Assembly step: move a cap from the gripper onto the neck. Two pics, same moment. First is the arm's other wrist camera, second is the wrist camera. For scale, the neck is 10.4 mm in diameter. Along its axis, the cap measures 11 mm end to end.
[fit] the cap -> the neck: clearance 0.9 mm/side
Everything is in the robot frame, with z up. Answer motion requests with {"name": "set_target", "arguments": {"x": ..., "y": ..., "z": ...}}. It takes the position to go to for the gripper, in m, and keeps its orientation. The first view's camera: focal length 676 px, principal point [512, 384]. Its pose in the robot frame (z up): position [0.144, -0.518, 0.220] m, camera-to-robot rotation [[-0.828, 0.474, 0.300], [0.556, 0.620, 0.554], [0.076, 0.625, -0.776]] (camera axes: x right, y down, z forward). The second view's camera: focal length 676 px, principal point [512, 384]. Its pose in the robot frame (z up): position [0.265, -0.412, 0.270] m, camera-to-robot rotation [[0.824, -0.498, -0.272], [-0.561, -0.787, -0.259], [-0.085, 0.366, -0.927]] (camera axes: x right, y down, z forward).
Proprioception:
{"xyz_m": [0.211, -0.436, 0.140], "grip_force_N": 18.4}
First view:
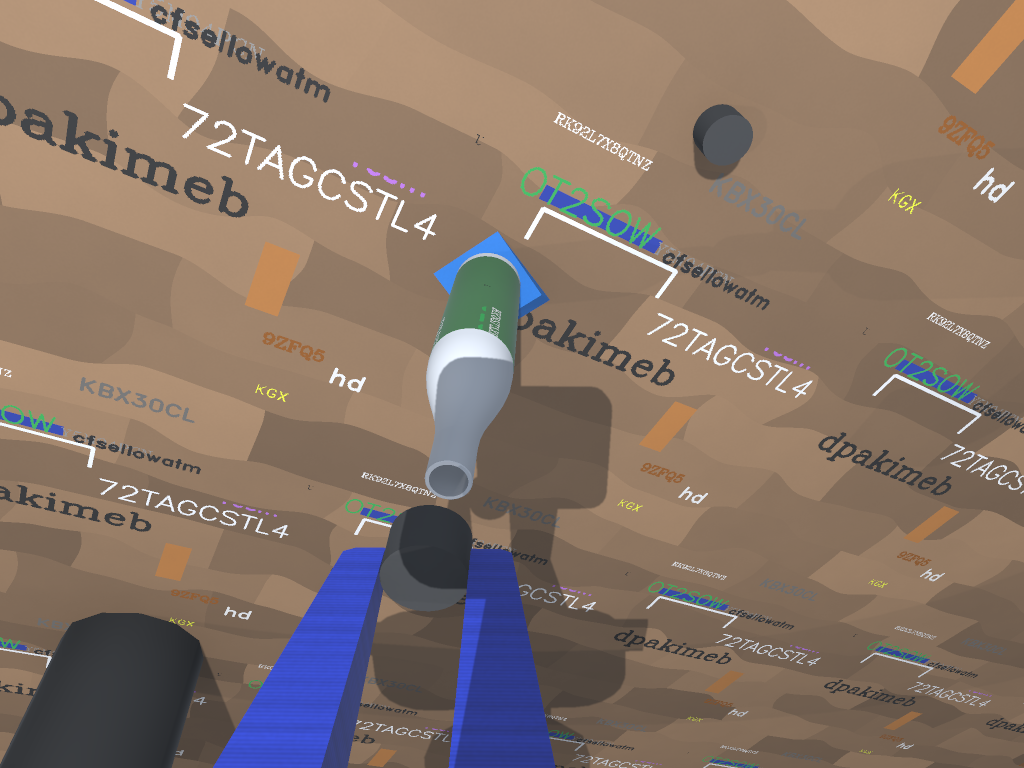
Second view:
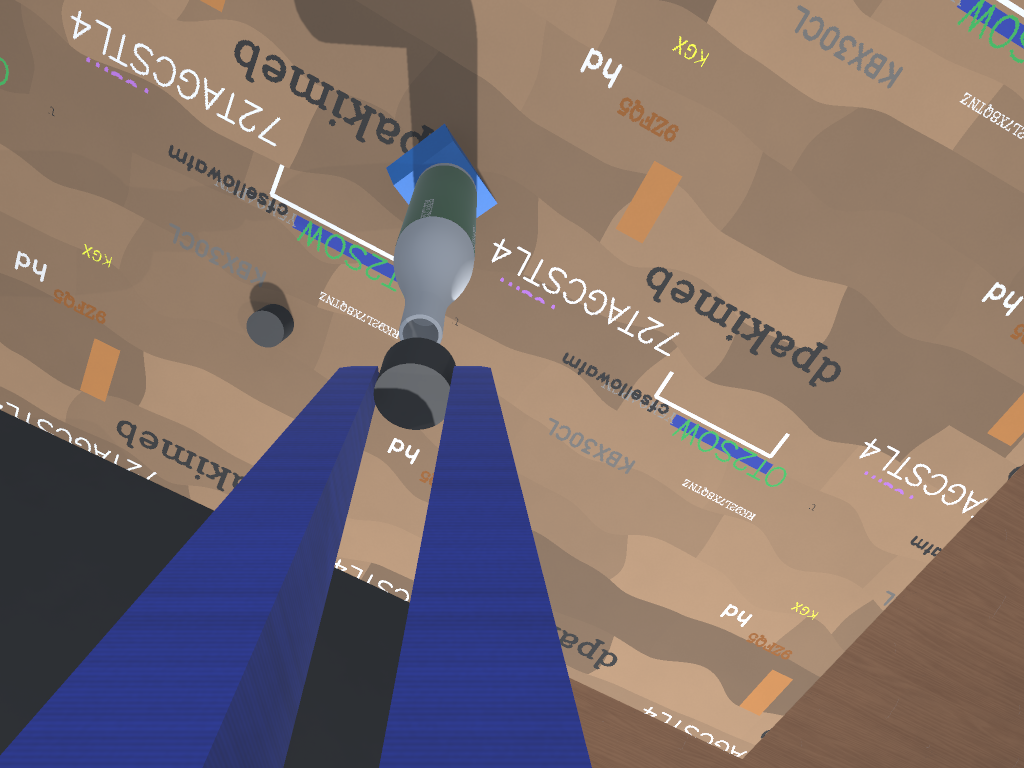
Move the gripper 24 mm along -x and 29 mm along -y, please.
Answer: {"name": "set_target", "arguments": {"x": 0.187, "y": -0.465, "z": 0.140}}
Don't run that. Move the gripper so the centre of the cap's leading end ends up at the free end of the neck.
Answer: {"name": "set_target", "arguments": {"x": 0.210, "y": -0.432, "z": 0.123}}
